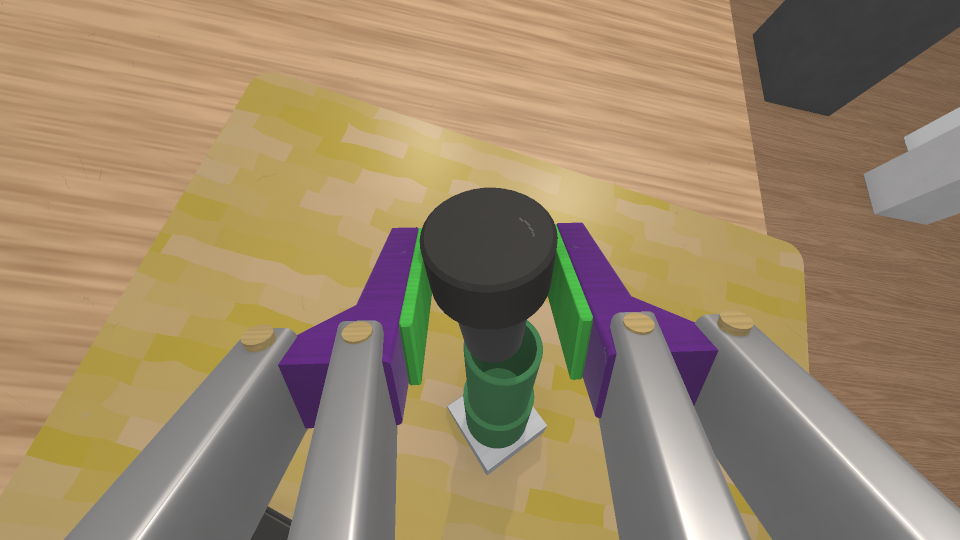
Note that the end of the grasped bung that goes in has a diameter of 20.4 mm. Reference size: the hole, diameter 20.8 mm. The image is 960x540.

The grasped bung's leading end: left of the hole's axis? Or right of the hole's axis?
Left
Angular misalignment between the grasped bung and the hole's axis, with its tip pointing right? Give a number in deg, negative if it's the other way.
3
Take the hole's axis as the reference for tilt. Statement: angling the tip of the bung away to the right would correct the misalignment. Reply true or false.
false
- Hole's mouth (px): [503, 346]
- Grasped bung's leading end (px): [493, 334]
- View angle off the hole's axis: 24°
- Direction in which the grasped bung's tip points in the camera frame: [0.05, 0.59, 0.80]
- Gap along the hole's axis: 6.5 mm
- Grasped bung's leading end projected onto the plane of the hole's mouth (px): [492, 344]
